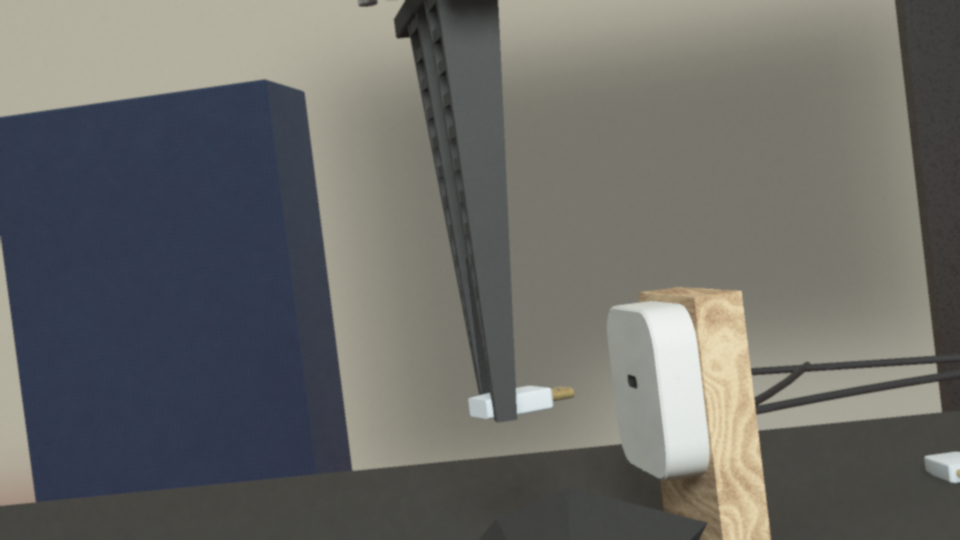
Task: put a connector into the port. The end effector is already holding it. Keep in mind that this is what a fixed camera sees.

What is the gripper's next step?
Swing the connector's rear end 16° away from the camera, pivoting on its tip. Shift the connector 2.7 mm away from the camera. Then guide it straight in.
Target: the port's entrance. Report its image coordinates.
[632, 381]
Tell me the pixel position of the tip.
[567, 392]
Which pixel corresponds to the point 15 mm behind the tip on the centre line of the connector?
[513, 401]
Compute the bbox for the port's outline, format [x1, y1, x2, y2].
[627, 374, 637, 389]
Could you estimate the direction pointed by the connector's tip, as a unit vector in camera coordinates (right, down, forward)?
[0.89, -0.12, 0.43]
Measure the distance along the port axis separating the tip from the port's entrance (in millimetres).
17.5
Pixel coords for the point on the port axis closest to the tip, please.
[564, 391]
